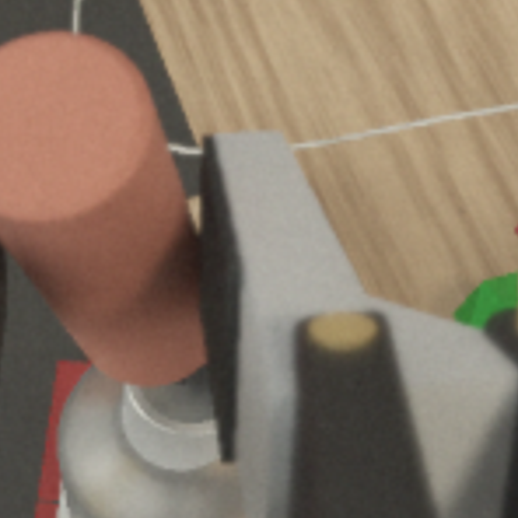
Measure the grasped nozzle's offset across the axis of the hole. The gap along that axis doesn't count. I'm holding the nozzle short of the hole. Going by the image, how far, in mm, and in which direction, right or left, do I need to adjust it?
1.7 mm, right
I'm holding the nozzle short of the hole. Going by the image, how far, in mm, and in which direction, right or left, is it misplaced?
1.7 mm, left
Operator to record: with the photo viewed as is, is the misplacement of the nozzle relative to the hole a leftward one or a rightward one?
Leftward
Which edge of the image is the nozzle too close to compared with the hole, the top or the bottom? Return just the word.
bottom
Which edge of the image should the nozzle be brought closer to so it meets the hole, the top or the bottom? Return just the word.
top
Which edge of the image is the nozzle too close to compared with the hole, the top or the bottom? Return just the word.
bottom
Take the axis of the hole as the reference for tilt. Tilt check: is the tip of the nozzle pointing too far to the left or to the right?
right
